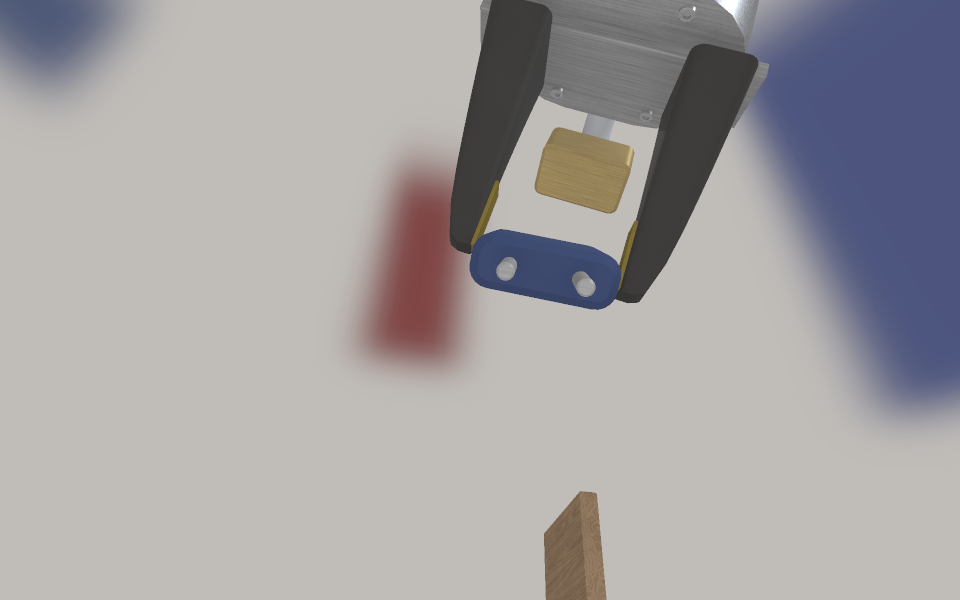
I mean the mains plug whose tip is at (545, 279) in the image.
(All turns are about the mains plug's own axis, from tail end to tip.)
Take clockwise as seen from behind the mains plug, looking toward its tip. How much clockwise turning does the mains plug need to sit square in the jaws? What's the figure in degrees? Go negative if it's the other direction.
-5.3

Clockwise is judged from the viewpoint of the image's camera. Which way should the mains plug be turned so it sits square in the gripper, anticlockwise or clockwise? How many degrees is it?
5.3 degrees clockwise
